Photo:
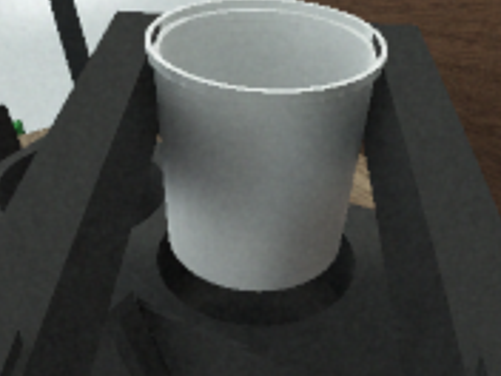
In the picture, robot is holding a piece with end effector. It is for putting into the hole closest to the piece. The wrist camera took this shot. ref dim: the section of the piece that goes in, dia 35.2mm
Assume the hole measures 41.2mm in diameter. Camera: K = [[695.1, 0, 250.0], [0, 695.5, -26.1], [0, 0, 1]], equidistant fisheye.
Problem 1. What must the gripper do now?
It's lined up and straight, so push it straight in.

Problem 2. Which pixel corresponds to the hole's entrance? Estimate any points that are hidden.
(256, 256)

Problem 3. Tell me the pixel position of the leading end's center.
(254, 233)

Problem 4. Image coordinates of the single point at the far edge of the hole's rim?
(259, 199)

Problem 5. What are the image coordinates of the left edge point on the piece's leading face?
(170, 227)

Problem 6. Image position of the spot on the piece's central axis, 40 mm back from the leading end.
(265, 58)

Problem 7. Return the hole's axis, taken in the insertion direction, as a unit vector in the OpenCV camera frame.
[-0.04, 0.95, 0.30]

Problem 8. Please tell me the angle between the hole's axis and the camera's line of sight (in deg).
50°

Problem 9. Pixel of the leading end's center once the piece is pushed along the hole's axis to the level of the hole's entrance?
(253, 250)
